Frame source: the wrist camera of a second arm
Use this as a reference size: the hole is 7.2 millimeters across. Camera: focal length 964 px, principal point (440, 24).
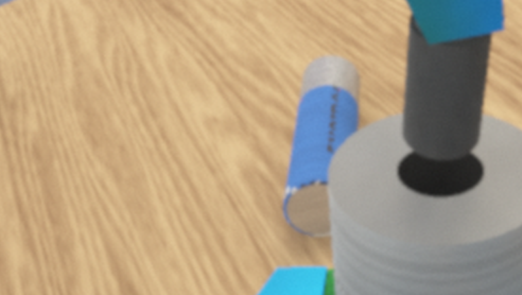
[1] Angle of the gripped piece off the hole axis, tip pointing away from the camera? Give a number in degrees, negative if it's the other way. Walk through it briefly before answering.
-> Tip at (440, 135)
10 mm back along its center line: (450, 31)
If it were straight, that would be at (440, 25)
The difference has a component of 5.1 px closer to the camera
At about 6.28 px/mm, that's 5.1 / 6.28 = 0.8 mm
Its rear end leans asin(0.8 / 10) = 5° that way, so its tip points farther from the camera
Answer: 5
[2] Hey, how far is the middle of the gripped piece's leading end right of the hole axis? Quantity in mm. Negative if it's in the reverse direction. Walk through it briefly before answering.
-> Tip at (440, 135), hole at (440, 170)
Gap along the axis ≈ 3.3 mm
Pushed straight in, it lands at (440, 168)
Its miss has a component of 0.0 px left
Scale that way ≈ 12.25 px/mm
Offset = 0.0 / 12.25 = 0.0 mm
Answer: 0.0
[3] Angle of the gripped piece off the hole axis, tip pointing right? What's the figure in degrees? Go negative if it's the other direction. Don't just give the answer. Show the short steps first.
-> Tip at (440, 135)
10 mm back along its center line: (450, 31)
If it were straight, that would be at (440, 25)
The difference has a component of 9.9 px right
At about 13.36 px/mm, that's 9.9 / 13.36 = 0.7 mm
Its rear end leans asin(0.7 / 10) = 4° that way, so its tip points left
Answer: -4
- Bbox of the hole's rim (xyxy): [397, 145, 484, 197]
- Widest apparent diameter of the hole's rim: 87 px
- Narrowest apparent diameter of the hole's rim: 52 px
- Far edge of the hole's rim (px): (440, 144)
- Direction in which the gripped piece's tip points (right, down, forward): [-0.07, 0.84, 0.54]
